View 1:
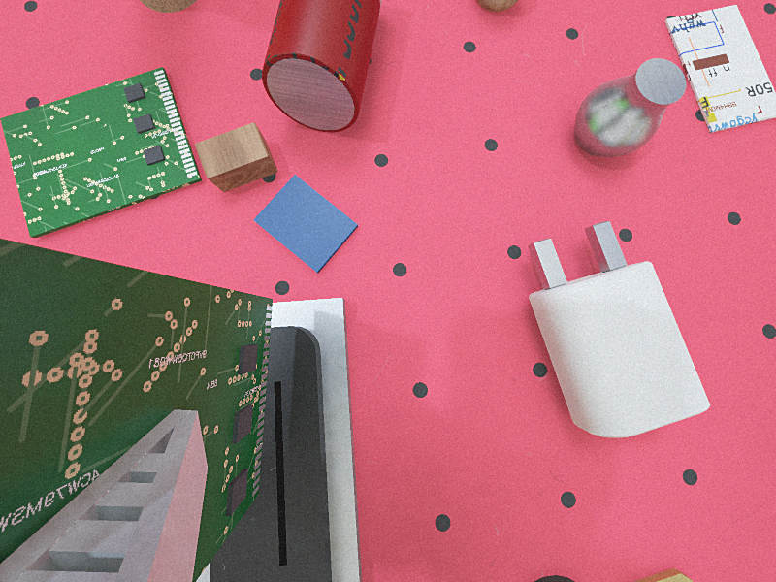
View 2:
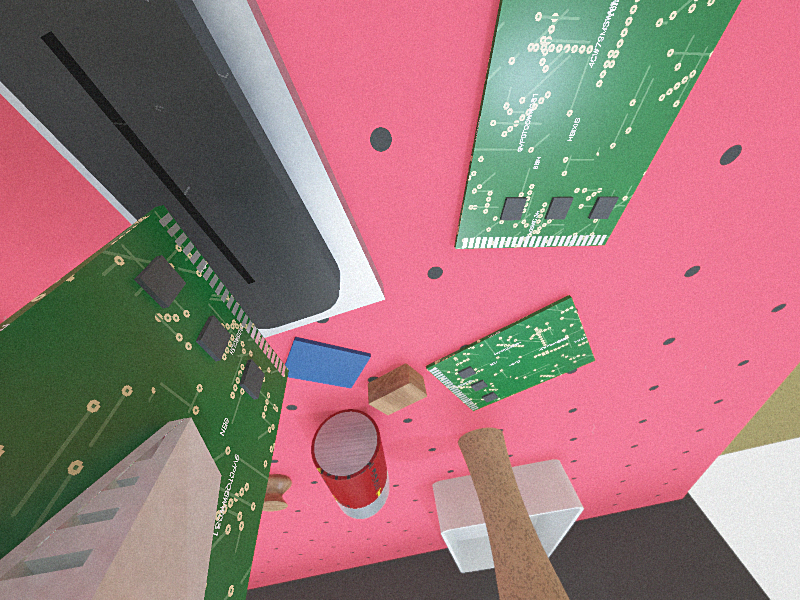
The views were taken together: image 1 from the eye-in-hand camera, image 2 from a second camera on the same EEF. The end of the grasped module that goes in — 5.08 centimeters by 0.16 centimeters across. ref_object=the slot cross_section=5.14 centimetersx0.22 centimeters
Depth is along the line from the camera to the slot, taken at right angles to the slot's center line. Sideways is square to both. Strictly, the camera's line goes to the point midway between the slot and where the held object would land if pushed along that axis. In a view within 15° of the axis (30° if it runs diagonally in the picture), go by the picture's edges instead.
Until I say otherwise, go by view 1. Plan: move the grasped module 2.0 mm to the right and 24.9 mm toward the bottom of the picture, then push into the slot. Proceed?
No. Turn the grasped module 5.9° anticlockwise, as seen from its tail end. Then make that move, and guide it straight in.
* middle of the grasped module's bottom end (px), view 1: (263, 392)
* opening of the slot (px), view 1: (280, 470)
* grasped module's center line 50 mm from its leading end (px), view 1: (40, 523)
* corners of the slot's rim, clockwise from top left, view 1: (273, 382), (281, 381), (287, 564), (279, 565)
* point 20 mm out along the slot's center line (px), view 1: (250, 515)
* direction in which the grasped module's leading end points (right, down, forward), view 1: [0.01, 0.11, 0.99]
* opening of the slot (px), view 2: (176, 191)
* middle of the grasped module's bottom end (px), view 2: (238, 307)
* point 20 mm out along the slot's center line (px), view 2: (115, 236)
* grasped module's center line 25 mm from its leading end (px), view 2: (195, 403)
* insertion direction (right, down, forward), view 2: [-0.09, -0.64, 0.77]
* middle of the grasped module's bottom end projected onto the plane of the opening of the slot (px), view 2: (250, 280)
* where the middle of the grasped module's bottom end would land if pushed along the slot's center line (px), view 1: (277, 383)

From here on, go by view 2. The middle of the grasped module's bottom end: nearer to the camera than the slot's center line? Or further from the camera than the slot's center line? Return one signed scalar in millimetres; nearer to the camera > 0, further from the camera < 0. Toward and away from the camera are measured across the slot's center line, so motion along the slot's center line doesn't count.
-10.4

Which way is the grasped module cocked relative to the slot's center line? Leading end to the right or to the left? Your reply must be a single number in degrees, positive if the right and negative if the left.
-0.5
